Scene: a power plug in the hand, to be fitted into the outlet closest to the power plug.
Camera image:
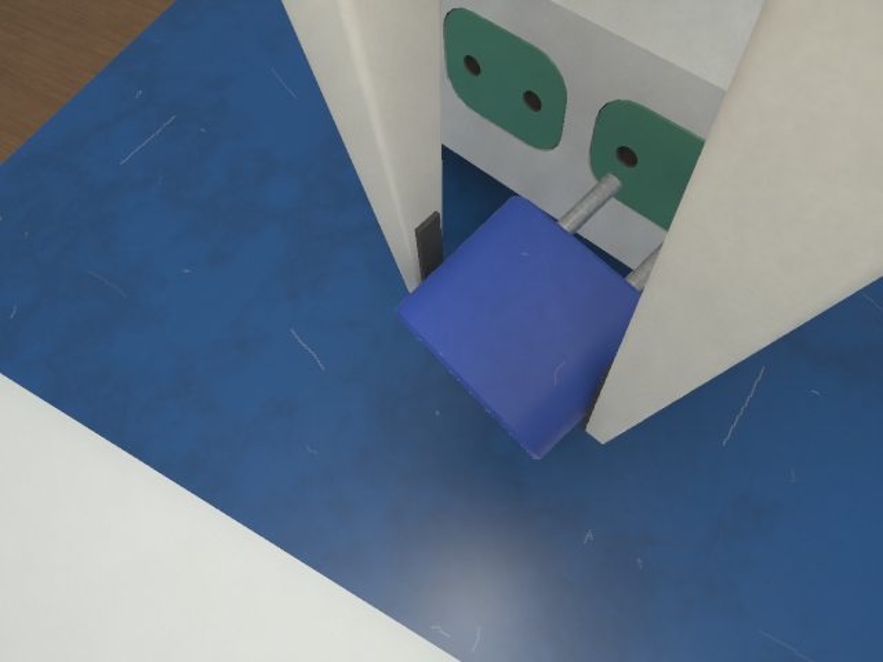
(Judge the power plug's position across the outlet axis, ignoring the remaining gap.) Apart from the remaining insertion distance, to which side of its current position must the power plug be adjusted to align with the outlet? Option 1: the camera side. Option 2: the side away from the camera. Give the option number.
2
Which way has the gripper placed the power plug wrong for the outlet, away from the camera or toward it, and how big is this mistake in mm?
Toward the camera, 3.3 mm.
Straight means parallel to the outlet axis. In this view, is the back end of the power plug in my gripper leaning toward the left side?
Yes
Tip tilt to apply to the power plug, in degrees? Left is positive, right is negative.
+3°
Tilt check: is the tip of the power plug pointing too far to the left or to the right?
right
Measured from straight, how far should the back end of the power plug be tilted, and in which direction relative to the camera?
15°, toward the camera
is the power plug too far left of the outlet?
no
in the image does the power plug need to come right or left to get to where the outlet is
left
